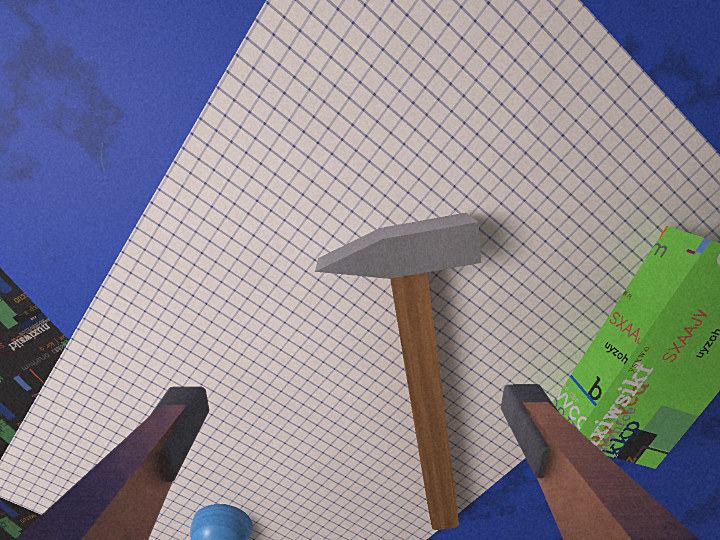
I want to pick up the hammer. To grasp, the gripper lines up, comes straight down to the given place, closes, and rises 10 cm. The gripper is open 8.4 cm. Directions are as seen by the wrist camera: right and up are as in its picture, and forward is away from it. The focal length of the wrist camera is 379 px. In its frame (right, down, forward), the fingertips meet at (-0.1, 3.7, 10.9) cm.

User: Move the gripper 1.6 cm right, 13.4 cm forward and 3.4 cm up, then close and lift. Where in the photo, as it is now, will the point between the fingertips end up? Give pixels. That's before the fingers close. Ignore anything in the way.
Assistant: (382, 274)

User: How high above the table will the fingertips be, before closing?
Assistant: 1.4 cm

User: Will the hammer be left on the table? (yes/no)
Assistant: no

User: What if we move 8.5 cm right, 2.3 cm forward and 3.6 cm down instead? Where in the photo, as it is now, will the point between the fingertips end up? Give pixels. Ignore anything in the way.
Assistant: (602, 480)

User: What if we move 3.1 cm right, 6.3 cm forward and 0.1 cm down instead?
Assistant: (426, 353)

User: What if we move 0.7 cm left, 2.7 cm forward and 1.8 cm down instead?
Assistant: (338, 422)

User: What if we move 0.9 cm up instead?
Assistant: (355, 367)

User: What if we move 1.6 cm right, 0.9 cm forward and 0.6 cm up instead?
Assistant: (408, 370)

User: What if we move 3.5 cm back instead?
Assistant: (353, 459)

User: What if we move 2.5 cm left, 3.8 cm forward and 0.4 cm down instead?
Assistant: (292, 375)
